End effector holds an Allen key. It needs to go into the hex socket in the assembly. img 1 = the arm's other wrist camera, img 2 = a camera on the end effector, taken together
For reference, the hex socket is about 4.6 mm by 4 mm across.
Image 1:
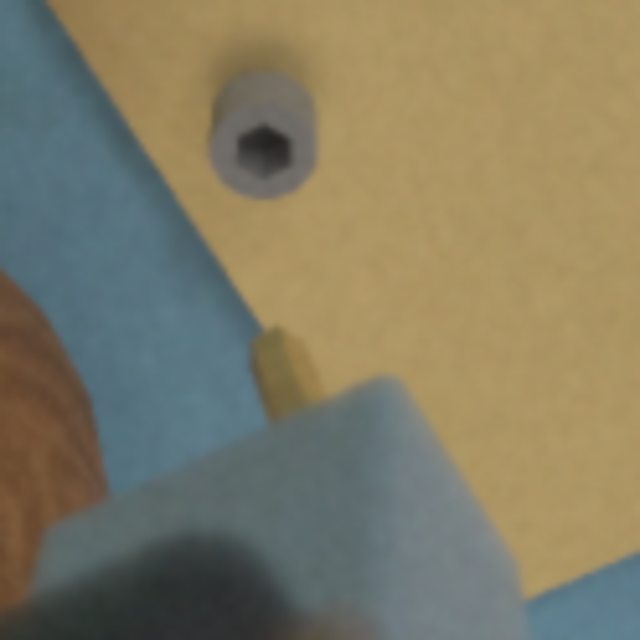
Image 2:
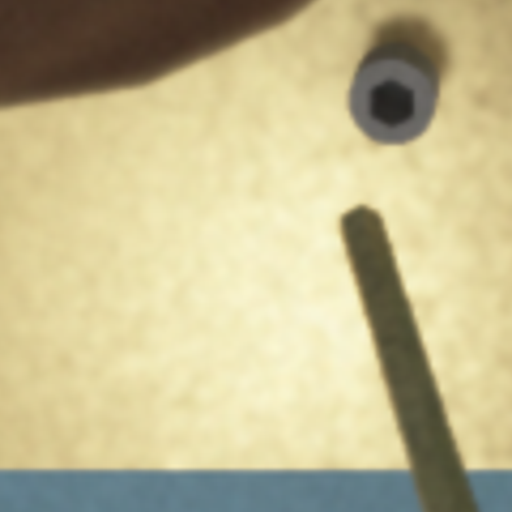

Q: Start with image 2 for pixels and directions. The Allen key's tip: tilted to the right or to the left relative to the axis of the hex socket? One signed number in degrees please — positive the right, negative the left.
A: -19
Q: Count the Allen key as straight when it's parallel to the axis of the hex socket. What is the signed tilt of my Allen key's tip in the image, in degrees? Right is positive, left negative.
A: -19°
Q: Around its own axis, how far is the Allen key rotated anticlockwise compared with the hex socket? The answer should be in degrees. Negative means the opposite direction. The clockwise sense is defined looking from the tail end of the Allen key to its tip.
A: 0
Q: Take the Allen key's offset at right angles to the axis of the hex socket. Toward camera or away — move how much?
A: 0.8 mm toward the camera.
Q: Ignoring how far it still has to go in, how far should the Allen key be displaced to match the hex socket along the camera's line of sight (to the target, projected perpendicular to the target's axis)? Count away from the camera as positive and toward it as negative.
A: -0.8 mm
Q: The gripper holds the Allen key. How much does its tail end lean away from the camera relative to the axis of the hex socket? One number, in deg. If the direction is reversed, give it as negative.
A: 9
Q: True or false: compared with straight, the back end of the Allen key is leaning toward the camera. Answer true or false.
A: false
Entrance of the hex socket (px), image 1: [264, 152]
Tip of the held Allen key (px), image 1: [276, 353]
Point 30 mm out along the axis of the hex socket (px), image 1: [265, 382]
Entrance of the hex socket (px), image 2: [391, 103]
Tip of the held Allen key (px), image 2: [359, 222]
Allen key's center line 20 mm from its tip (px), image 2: [409, 381]
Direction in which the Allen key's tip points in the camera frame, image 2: [-0.26, -0.65, 0.72]
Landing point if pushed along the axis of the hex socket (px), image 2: [392, 112]
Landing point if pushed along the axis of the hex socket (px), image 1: [273, 147]
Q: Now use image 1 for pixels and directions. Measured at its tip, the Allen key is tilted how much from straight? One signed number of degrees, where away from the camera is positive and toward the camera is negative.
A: +20°
